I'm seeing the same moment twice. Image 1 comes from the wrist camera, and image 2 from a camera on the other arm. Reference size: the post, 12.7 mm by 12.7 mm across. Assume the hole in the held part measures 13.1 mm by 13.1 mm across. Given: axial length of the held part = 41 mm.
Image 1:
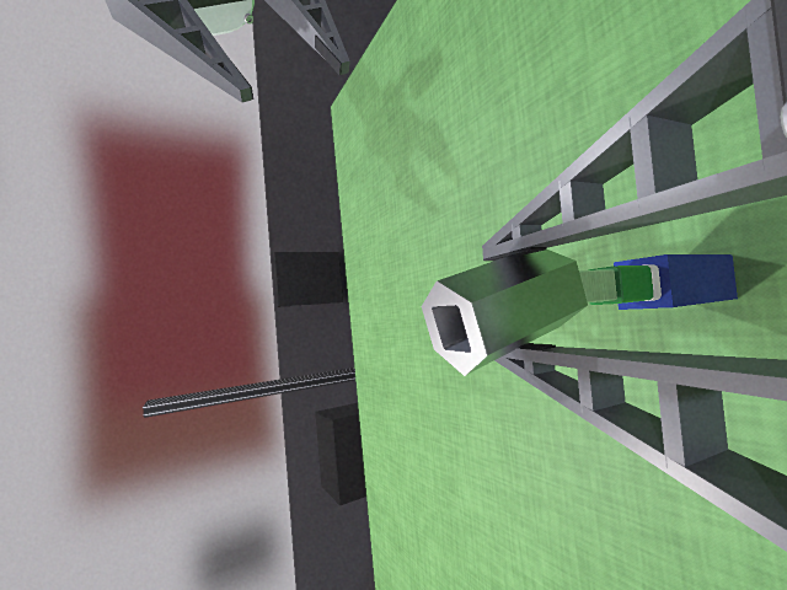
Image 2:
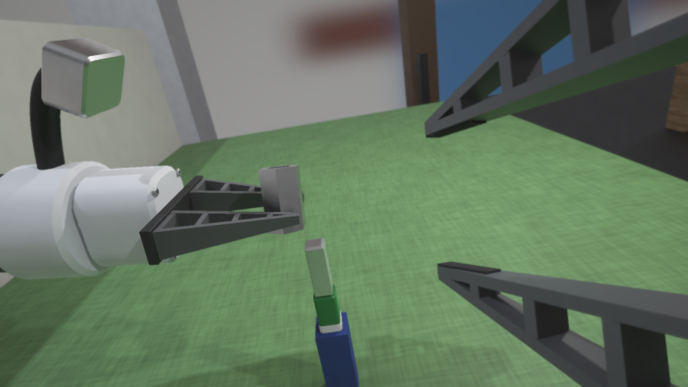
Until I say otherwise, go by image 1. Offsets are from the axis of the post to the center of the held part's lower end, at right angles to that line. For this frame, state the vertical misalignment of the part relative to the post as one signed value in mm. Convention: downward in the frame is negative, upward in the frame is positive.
+1.1 mm

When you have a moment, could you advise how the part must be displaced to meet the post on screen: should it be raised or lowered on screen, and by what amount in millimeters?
Lowered, 1.1 mm

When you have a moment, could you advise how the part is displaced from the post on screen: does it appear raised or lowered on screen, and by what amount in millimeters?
Raised, 1.1 mm

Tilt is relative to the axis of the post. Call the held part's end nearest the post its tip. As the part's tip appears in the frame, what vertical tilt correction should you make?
Tip tilted down

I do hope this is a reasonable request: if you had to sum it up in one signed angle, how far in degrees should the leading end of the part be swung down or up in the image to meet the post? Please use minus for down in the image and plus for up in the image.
-14°

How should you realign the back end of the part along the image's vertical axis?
Tilt it up

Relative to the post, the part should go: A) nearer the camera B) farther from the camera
B

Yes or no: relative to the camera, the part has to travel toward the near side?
No

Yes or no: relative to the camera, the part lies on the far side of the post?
No

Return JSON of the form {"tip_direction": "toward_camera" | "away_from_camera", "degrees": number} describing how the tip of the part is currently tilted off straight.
{"tip_direction": "toward_camera", "degrees": 2}
